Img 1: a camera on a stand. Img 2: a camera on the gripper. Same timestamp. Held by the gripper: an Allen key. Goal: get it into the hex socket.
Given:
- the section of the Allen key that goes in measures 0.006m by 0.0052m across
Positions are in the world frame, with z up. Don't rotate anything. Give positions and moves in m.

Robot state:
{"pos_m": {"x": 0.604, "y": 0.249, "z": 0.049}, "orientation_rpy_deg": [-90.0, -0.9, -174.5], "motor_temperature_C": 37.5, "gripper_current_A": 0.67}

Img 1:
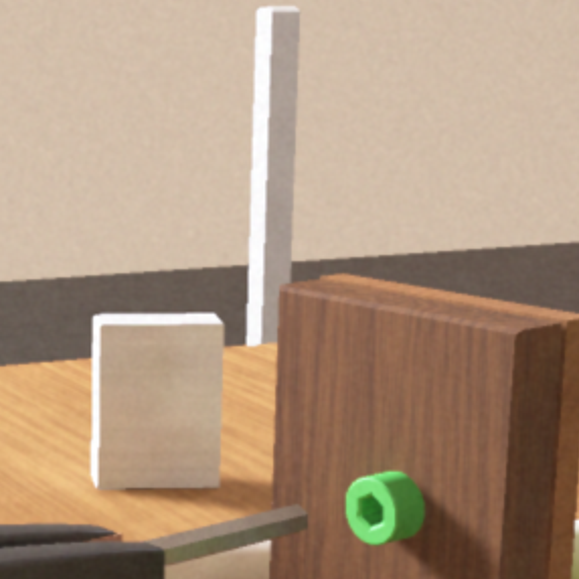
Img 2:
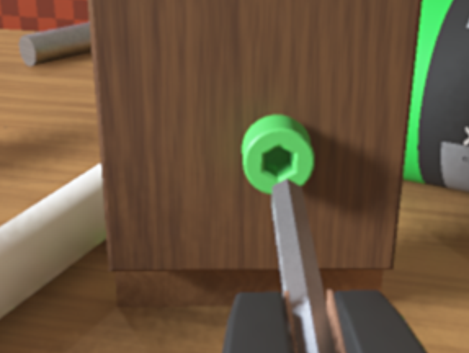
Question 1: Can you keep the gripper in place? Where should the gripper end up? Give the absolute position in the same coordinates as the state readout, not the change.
{"x": 0.604, "y": 0.249, "z": 0.049}
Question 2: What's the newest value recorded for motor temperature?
37.5 C
